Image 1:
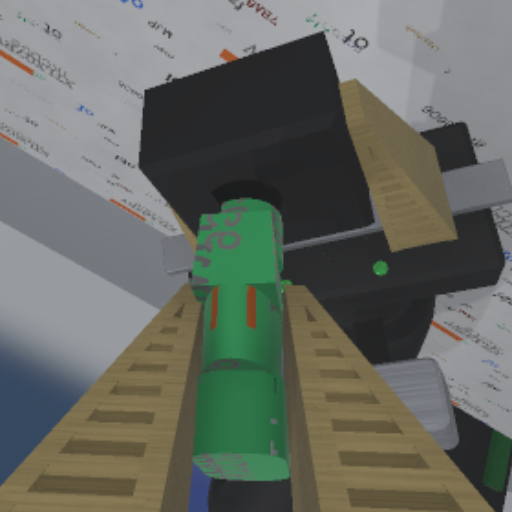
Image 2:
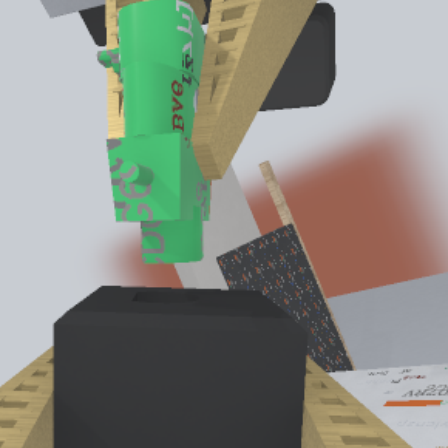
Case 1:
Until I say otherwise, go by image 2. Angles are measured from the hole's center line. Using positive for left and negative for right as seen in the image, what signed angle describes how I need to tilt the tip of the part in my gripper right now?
3°
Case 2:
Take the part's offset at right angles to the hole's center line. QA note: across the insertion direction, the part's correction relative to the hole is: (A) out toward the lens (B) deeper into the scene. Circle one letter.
A
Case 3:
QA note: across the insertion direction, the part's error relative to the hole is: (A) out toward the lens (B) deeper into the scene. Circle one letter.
B
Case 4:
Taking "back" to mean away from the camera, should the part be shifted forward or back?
forward
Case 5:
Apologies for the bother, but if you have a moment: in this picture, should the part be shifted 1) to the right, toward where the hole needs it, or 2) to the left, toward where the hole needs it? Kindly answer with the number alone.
2
